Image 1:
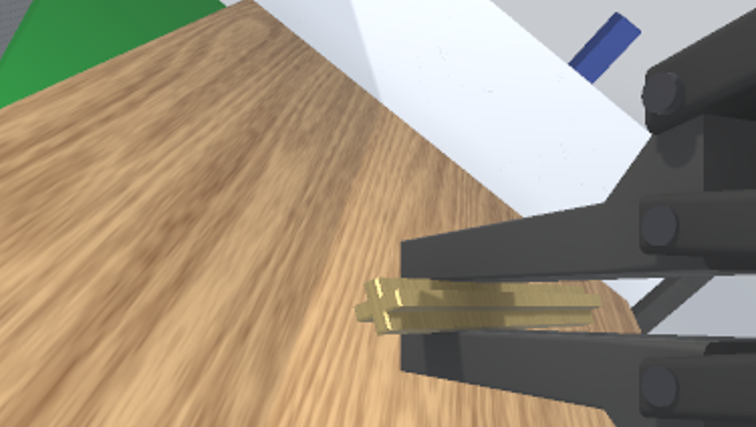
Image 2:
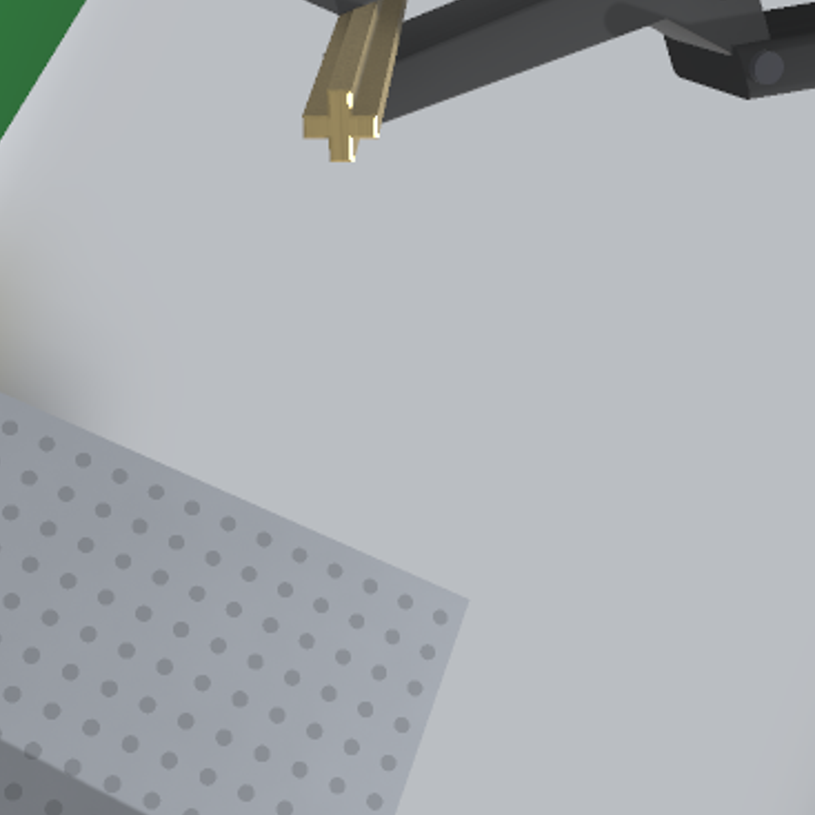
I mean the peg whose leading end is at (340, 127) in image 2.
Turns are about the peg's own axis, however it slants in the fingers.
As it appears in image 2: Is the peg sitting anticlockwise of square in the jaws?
no
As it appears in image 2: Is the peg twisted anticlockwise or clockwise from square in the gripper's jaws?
clockwise
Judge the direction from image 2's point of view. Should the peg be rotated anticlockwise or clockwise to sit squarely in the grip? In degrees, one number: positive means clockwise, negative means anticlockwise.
-18
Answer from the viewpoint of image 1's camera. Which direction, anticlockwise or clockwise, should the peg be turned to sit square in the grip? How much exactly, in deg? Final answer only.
18° clockwise
